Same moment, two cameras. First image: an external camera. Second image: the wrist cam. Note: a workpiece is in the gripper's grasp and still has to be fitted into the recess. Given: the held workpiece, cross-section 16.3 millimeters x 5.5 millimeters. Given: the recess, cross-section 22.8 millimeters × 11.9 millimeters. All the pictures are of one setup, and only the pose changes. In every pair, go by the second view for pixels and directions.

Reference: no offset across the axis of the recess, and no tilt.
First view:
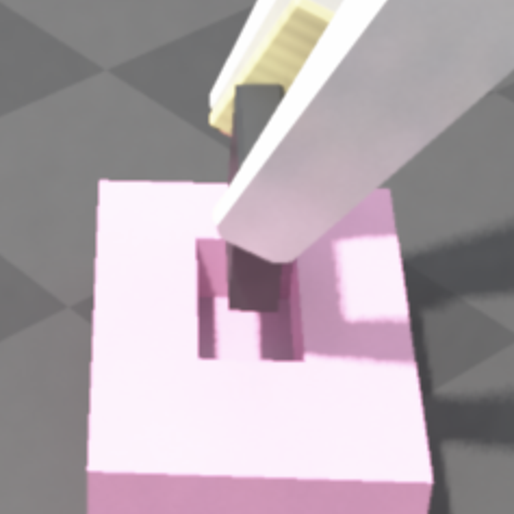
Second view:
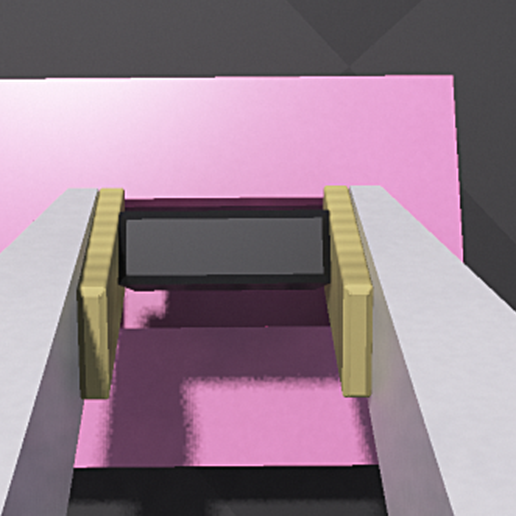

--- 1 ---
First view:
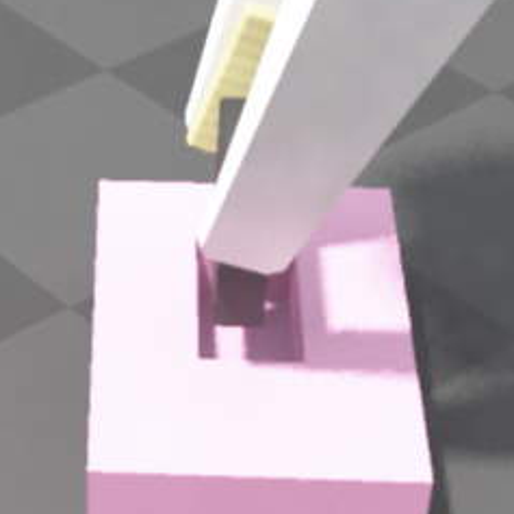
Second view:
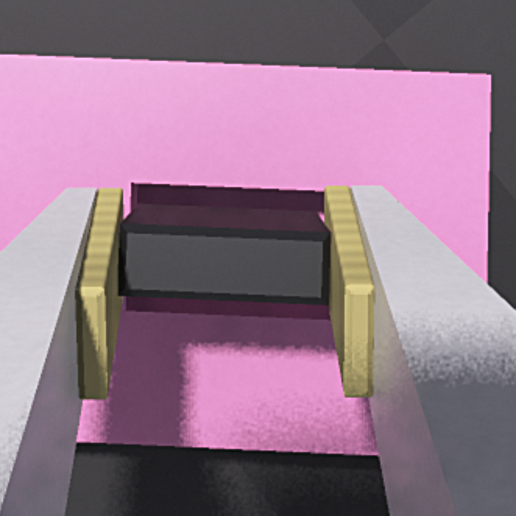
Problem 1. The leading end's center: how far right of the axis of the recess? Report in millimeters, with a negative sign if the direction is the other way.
-2

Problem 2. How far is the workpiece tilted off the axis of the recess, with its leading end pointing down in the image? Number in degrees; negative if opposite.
0.2

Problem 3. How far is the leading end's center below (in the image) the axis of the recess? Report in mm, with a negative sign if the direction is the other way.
-2

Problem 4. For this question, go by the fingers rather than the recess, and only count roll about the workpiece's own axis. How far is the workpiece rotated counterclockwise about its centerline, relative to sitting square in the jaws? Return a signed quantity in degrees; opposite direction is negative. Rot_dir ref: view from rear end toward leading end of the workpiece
-2.9
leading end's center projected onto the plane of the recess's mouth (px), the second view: [226, 233]
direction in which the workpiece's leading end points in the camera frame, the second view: [0.01, 0.11, 0.99]
